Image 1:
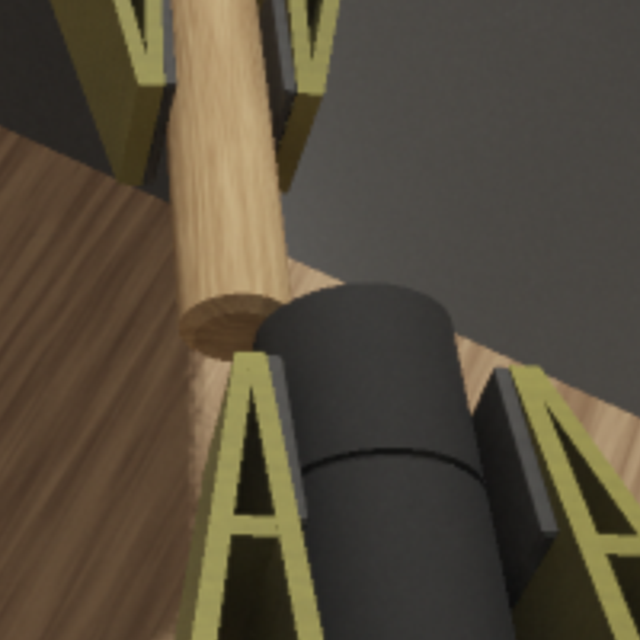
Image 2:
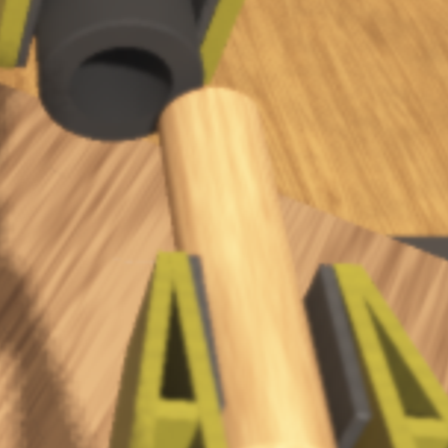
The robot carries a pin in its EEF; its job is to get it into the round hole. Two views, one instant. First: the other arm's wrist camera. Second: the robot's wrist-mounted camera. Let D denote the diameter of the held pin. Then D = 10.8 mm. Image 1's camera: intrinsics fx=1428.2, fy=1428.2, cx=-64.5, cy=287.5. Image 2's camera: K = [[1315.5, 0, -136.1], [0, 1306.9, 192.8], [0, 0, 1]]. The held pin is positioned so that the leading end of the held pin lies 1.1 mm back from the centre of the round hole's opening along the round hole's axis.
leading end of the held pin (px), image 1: (237, 337)
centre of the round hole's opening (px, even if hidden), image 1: (351, 337)
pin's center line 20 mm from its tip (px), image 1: (222, 175)
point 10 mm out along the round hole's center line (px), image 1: (338, 251)
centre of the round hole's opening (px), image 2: (120, 85)
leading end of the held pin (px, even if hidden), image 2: (207, 117)
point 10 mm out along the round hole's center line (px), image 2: (128, 150)
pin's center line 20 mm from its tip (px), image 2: (232, 255)
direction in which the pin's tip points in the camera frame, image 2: [0.05, -0.72, 0.69]
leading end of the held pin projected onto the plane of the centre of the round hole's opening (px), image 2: (205, 110)
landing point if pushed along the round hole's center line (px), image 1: (238, 347)
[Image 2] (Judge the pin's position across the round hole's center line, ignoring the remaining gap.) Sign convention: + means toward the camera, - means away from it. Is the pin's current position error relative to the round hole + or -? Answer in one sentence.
The error is -.
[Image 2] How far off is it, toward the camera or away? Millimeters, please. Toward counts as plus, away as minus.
-5.7 mm
